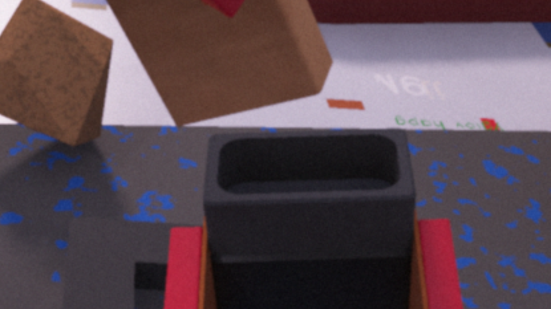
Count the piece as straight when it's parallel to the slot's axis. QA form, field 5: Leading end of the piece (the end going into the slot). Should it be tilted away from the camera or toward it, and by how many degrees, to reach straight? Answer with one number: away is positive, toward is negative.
5°

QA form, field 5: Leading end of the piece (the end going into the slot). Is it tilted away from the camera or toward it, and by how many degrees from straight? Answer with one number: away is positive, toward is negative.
-5°

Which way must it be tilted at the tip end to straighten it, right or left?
left

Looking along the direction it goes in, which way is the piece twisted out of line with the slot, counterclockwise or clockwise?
It's twisted 14° clockwise out of line.

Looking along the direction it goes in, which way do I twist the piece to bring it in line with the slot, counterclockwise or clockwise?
Twist it 14° counterclockwise.

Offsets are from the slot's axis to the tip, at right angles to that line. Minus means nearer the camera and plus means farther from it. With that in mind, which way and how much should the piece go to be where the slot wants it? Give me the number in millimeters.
+8.2 mm

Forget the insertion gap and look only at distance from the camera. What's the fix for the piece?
Move it away from the camera.

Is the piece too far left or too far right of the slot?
left

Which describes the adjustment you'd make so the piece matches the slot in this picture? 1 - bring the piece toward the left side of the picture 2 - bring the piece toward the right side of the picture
2

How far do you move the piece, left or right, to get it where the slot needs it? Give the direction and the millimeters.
6.4 mm right
